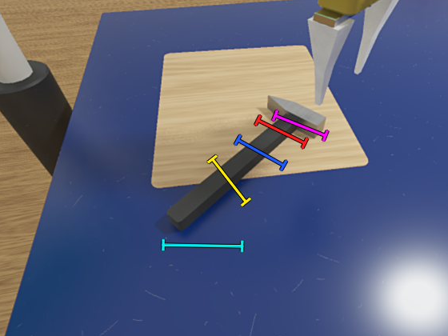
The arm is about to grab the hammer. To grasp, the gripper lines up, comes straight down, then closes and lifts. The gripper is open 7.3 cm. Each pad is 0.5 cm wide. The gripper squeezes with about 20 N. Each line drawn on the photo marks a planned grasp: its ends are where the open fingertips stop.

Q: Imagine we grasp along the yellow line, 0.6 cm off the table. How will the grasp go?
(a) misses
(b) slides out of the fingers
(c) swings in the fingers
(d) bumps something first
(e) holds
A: c
